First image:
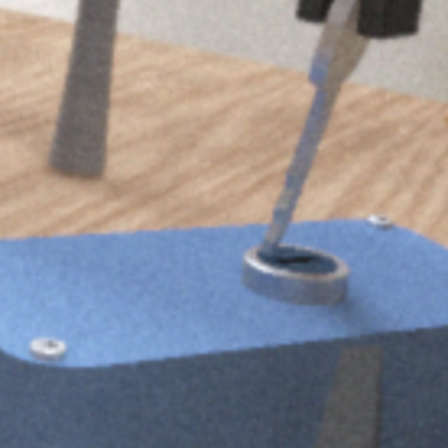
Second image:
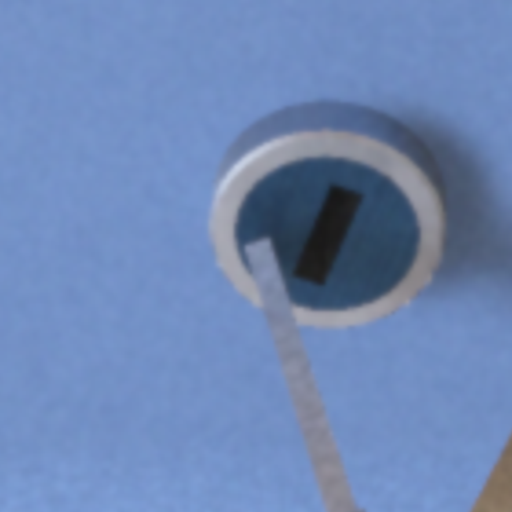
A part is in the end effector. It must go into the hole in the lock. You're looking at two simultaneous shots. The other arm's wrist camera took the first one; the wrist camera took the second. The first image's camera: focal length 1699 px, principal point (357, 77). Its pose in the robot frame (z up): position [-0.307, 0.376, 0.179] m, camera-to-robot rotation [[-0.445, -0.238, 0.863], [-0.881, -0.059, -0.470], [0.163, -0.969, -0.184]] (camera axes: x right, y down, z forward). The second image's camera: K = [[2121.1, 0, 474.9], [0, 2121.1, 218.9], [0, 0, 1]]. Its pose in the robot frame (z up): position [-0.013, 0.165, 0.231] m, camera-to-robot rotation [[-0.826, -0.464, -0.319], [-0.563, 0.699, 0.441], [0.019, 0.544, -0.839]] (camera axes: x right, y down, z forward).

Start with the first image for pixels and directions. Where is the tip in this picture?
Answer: (268, 250)
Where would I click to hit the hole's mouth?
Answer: (297, 260)
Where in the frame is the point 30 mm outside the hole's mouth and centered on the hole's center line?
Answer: (325, 92)
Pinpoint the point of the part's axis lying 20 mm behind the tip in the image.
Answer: (304, 152)
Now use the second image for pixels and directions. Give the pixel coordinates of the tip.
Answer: (262, 258)
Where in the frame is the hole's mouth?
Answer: (327, 235)
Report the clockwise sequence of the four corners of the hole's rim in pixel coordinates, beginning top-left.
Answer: (331, 183), (364, 194), (323, 286), (291, 275)
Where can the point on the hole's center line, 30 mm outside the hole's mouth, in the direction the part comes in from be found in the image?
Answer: (309, 485)
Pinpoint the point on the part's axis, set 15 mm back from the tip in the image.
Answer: (302, 385)
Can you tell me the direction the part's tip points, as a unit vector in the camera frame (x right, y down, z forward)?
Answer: [-0.27, -0.60, 0.75]
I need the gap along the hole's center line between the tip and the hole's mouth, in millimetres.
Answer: 1
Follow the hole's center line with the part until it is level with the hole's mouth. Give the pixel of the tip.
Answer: (262, 254)
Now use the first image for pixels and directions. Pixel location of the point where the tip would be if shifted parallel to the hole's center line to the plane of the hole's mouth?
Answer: (267, 253)
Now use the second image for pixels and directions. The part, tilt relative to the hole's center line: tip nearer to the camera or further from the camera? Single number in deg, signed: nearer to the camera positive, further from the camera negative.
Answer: +4
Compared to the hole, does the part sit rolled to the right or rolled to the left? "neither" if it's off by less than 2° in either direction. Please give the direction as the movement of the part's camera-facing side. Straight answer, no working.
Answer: left
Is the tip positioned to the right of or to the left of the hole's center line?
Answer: left
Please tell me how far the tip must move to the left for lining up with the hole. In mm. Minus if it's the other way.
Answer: -5
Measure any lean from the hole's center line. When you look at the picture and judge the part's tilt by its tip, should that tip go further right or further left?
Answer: The tip should go further right.
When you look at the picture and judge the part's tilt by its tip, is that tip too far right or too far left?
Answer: The tip is too far left.
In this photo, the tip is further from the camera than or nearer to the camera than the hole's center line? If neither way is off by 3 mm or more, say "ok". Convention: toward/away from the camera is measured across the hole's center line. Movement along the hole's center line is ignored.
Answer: ok
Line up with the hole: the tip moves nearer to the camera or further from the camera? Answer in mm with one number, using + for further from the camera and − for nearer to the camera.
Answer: -2
